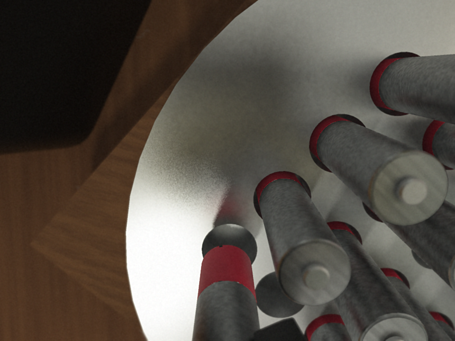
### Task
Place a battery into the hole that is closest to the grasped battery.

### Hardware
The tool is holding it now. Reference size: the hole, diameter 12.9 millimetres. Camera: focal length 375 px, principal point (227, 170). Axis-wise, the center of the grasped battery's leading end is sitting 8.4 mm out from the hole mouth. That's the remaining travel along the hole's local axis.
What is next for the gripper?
It's lined up and straight, so push it straight in.
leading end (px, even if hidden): (226, 267)
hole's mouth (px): (229, 249)
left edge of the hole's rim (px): (201, 250)
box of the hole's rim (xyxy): [201, 224, 257, 274]
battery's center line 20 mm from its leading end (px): (226, 331)
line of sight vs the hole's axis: 26.8 deg
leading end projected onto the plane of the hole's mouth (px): (226, 248)
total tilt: 0.3 deg
